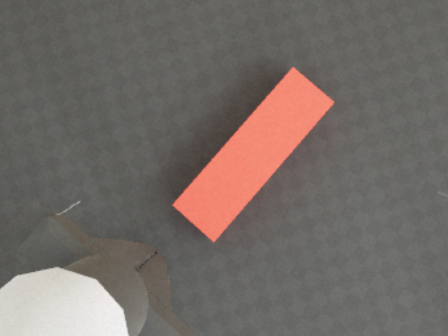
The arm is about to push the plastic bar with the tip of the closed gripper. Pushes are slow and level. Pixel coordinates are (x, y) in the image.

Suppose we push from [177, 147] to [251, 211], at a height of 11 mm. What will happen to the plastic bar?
It slides, and turns counterclockwise by about 45° (seen from above).
